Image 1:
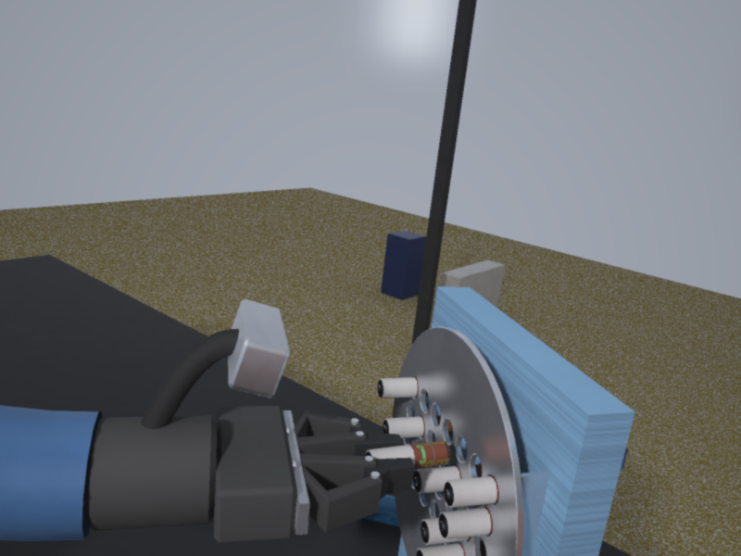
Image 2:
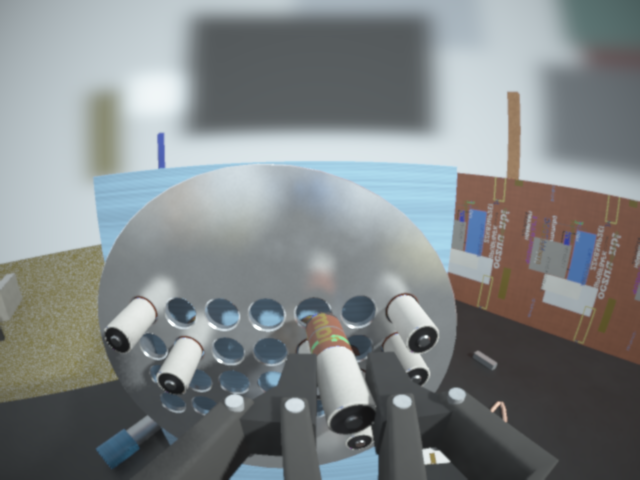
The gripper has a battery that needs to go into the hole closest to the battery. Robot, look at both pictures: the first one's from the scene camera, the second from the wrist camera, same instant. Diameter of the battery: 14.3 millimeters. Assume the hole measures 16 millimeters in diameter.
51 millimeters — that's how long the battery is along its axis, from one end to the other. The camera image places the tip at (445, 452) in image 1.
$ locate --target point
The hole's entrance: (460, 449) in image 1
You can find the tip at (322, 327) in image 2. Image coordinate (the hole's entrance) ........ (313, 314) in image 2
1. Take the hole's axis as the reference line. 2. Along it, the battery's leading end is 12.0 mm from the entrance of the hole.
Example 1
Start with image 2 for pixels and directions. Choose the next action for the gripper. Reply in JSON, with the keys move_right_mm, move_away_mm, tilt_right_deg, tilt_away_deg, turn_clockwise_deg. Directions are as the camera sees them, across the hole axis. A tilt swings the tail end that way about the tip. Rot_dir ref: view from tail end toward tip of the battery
{"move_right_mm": -3.3, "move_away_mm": 0.3, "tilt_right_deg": -5, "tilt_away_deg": -1, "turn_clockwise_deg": 0}
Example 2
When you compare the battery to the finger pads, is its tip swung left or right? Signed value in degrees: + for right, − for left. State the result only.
-9
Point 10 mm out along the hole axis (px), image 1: (446, 450)
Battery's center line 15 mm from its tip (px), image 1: (423, 455)
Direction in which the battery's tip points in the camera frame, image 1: [0.93, -0.01, 0.38]
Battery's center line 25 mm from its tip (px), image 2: (335, 365)
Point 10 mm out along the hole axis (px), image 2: (314, 326)
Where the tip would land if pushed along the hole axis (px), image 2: (320, 312)
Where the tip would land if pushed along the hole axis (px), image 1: (463, 451)
